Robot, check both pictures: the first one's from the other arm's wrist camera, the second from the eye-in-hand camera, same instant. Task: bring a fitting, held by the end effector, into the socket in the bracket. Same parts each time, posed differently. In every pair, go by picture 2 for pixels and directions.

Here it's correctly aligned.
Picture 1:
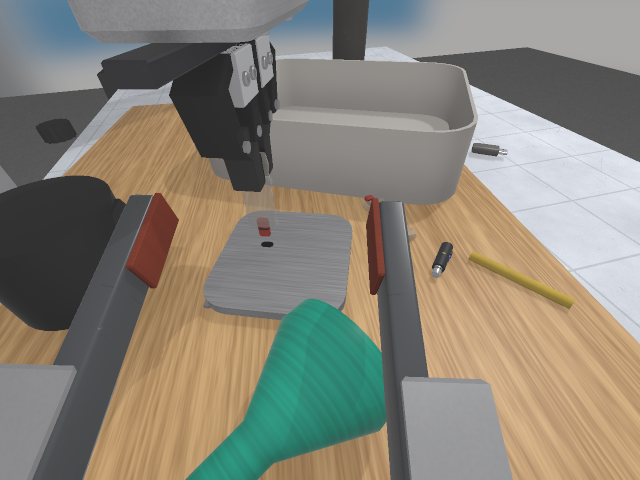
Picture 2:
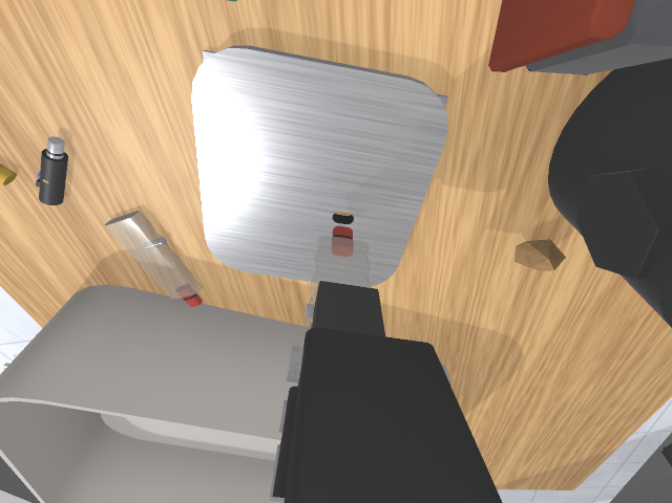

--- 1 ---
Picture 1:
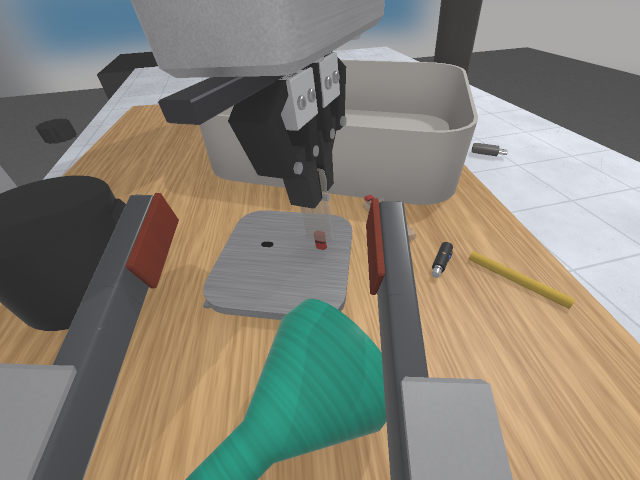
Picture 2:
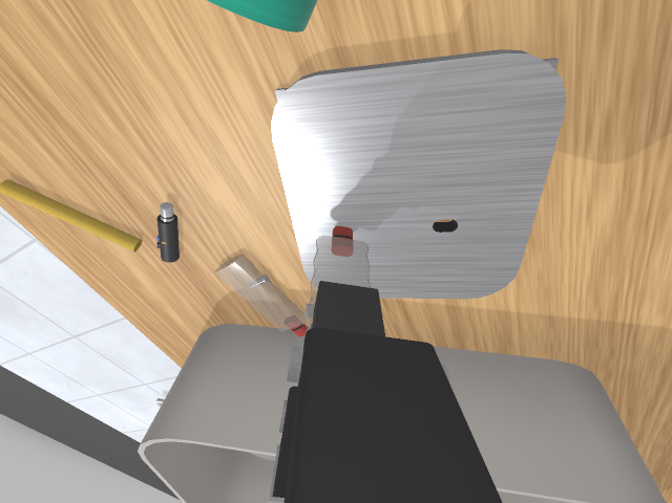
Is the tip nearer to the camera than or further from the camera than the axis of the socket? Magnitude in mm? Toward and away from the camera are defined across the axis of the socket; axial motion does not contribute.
1 mm further

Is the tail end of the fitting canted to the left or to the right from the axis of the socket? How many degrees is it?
5 deg right

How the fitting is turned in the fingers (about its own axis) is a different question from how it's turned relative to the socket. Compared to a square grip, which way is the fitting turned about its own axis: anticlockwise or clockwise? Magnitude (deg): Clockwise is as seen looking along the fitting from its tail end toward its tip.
0 deg

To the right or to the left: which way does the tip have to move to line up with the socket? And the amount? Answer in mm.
33 mm right

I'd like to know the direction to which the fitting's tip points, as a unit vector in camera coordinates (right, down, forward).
[0.04, -0.61, 0.79]
